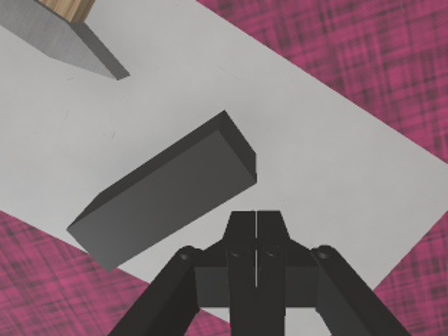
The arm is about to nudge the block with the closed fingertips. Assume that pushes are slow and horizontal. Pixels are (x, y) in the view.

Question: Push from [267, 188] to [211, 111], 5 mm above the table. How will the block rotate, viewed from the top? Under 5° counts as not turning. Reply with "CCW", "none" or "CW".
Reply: CCW
